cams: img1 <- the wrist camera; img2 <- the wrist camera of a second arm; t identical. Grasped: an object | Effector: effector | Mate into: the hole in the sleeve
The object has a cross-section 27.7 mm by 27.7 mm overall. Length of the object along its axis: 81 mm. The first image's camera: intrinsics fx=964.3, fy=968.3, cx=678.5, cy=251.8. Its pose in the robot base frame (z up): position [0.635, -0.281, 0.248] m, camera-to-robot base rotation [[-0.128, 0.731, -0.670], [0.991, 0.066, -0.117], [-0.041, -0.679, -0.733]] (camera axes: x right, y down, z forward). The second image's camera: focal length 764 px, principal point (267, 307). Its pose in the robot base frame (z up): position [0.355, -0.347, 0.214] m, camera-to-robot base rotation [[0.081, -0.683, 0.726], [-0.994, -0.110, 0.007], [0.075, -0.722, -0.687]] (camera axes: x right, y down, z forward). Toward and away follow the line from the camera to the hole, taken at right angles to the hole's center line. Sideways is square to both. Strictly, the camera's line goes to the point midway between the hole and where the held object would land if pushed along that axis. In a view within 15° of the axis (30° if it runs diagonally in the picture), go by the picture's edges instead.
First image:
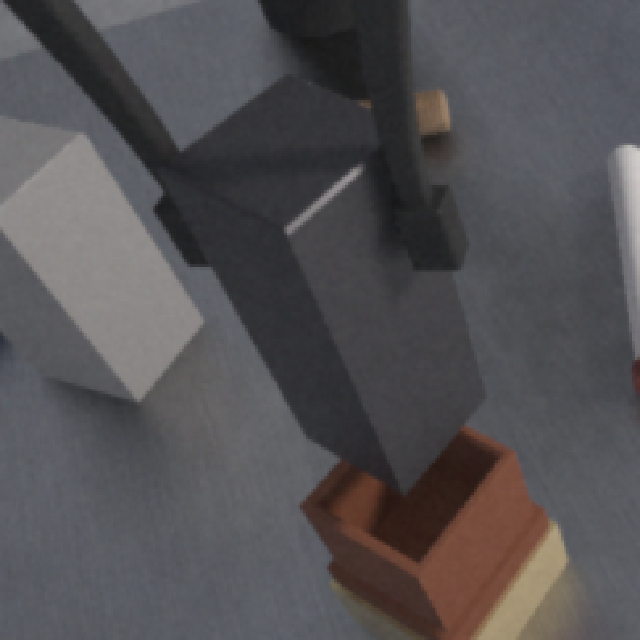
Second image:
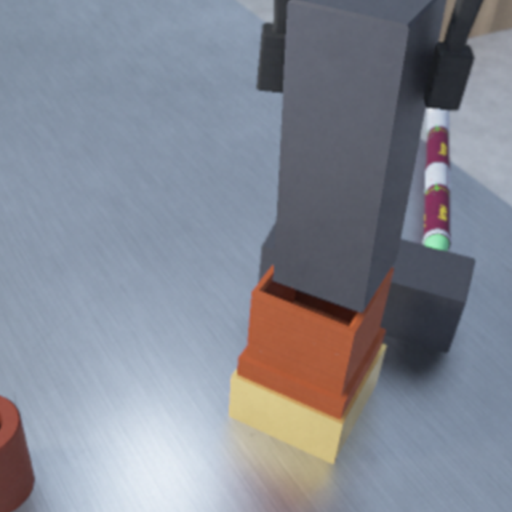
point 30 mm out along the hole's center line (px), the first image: (371, 401)
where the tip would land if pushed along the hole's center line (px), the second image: (331, 298)
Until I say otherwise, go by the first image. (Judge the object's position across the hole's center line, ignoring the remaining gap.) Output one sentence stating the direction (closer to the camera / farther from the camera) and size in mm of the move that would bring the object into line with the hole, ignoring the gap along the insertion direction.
Move it 7.7 mm closer to the camera.
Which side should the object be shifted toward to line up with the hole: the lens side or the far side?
the lens side
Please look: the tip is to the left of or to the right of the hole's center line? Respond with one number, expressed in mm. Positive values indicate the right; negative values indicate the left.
3.4
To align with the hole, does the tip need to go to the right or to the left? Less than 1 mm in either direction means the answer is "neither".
left
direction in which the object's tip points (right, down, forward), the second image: [-0.04, 0.74, 0.67]
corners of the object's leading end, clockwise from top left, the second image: (314, 234), (393, 260), (360, 312), (276, 281)
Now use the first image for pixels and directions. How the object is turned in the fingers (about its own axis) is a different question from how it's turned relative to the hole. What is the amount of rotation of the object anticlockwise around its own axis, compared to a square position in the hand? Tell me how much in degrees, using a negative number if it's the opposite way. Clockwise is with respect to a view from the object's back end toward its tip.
-25.7
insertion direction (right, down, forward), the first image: [0.04, 0.68, 0.73]
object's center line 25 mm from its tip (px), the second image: (345, 200)
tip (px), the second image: (336, 270)
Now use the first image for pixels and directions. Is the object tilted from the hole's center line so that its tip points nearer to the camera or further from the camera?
further
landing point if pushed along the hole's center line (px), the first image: (410, 445)
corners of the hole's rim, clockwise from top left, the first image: (401, 404), (498, 454), (416, 561), (315, 501)
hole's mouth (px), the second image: (324, 279)
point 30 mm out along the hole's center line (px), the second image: (338, 200)
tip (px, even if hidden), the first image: (398, 418)
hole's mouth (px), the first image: (408, 478)
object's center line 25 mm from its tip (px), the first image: (371, 352)
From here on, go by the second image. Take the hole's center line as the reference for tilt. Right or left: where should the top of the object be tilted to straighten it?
right
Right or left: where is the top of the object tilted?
left
